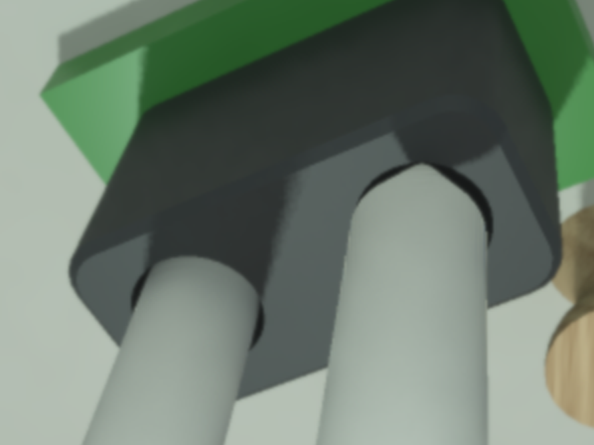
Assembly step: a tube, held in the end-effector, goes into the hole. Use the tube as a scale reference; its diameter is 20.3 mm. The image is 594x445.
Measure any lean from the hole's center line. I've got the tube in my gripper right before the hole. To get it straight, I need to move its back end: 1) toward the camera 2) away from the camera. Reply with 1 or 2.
2
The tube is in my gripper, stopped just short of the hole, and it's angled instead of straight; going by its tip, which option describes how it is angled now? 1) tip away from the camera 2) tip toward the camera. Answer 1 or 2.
1
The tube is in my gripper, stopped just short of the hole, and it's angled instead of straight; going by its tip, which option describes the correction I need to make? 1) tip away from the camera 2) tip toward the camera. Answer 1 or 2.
2
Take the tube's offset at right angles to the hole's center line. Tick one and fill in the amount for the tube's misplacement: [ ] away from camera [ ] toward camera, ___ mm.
Toward camera, 10.3 mm
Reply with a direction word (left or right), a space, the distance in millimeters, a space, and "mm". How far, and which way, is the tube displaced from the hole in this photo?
left 1.0 mm
